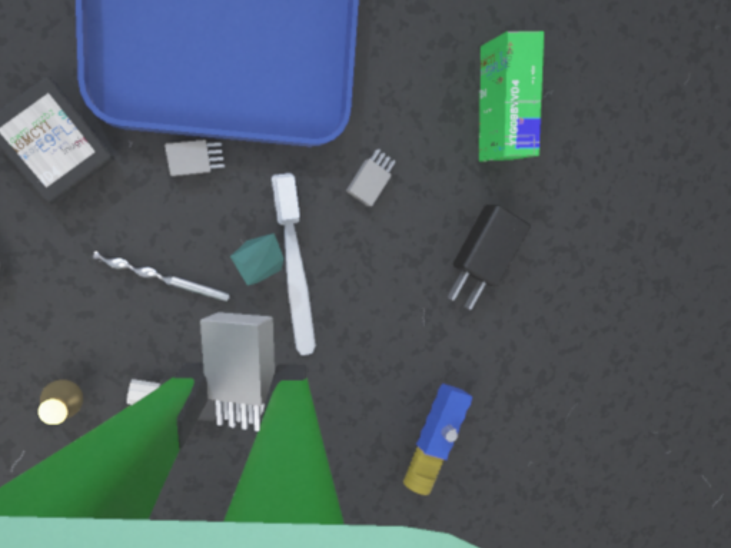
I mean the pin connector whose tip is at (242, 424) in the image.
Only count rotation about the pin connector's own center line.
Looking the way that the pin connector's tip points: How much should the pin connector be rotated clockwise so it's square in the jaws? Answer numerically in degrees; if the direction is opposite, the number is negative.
-18
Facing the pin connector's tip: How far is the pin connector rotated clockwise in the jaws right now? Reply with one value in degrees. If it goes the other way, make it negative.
-18
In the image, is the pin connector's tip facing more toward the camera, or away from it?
away
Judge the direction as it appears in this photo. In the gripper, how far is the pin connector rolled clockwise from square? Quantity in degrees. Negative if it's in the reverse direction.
+18
